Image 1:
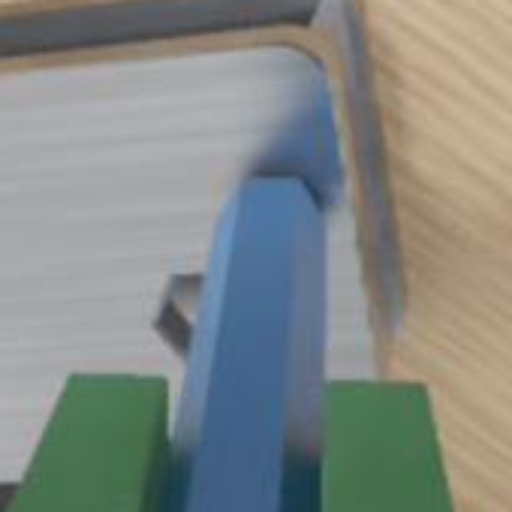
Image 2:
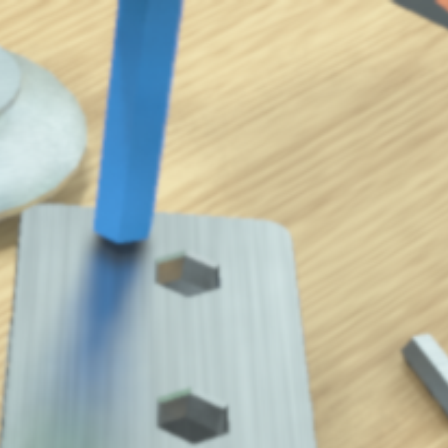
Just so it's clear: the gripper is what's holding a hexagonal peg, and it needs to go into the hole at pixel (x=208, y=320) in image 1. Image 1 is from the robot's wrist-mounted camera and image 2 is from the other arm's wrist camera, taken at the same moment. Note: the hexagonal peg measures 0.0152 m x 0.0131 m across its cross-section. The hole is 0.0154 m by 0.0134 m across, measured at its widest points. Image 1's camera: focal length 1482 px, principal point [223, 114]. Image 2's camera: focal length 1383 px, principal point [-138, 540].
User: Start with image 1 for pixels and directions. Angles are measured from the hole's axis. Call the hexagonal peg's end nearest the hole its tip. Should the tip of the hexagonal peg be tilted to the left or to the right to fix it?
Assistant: The tip should be tilted to the right.
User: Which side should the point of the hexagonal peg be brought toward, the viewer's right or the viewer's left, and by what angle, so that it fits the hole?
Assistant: The viewer's right, 5°
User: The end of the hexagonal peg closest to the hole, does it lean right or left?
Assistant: It leans left.
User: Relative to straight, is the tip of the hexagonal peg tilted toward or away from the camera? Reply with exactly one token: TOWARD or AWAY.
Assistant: AWAY
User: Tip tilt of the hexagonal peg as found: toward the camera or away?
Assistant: As found, the tip is tilted 5° away from the camera.
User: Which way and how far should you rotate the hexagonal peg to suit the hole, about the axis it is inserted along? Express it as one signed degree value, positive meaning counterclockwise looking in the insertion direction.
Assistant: +9°
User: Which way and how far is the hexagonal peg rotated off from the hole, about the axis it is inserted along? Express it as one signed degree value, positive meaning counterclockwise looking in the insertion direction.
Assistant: -9°
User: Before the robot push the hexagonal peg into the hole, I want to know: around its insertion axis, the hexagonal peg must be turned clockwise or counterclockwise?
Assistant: Counterclockwise
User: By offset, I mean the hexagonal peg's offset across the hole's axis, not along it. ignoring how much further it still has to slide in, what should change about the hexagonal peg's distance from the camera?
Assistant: make it farther
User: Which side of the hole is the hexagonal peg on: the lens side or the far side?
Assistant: the lens side
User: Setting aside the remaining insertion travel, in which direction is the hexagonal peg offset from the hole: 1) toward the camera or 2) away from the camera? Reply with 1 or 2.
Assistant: 1
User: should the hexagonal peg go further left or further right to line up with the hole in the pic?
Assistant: further left
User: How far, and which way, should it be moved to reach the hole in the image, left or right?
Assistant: 3 mm left
